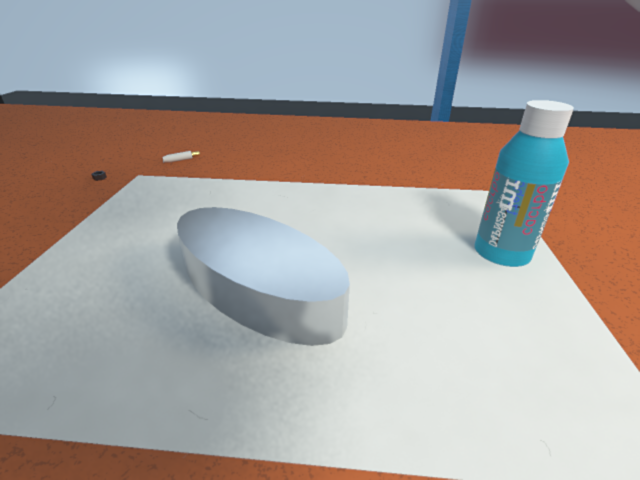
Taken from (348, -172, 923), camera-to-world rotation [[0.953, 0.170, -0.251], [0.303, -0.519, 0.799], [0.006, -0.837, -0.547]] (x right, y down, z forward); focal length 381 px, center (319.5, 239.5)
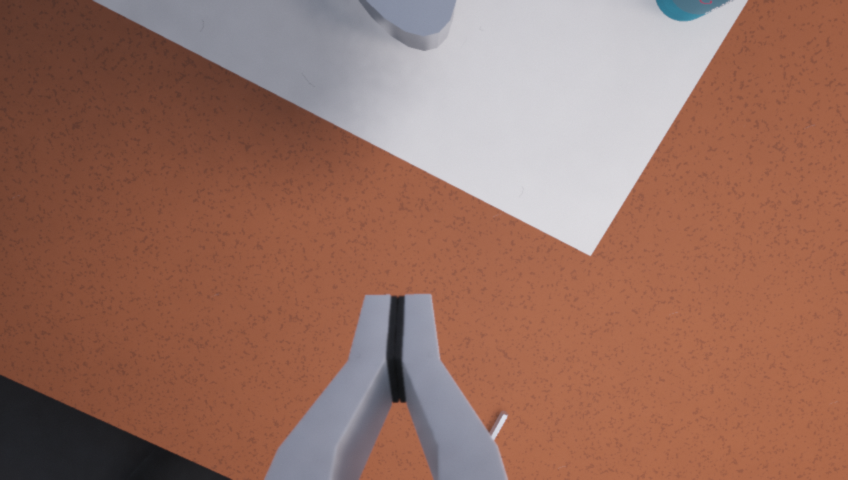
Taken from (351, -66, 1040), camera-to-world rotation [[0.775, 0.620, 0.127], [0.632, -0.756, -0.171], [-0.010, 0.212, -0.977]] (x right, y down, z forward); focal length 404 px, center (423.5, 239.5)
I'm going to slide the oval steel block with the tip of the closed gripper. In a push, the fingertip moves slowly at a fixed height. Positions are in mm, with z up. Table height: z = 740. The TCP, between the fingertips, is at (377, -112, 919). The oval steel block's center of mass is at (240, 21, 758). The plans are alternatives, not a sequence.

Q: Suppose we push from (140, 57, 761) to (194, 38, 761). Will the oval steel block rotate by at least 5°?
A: No.

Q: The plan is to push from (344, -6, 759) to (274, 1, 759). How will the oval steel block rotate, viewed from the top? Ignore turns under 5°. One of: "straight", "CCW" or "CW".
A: CW
